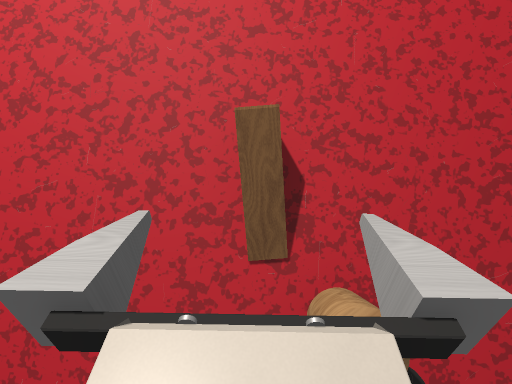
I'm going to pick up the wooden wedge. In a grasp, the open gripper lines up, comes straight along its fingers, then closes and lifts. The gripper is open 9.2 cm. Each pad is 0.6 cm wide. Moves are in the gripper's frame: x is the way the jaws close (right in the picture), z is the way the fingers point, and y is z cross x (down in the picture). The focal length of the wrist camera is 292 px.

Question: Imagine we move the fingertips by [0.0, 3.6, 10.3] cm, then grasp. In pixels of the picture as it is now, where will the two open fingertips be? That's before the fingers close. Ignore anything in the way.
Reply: [199, 163] and [315, 164]

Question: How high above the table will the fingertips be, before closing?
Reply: 0.9 cm

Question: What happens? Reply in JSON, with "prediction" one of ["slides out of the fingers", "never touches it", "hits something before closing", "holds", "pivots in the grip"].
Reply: {"prediction": "holds"}

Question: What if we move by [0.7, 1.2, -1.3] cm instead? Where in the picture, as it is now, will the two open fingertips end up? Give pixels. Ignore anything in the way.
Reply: [164, 256] and [380, 259]

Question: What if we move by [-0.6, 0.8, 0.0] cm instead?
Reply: [142, 228] and [344, 231]

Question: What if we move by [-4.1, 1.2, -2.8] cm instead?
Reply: [32, 283] and [267, 287]

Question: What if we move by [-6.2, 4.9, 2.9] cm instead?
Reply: [83, 241] and [230, 243]

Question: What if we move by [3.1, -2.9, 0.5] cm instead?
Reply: [216, 151] and [452, 154]

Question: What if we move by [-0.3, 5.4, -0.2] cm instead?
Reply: [166, 291] and [334, 294]
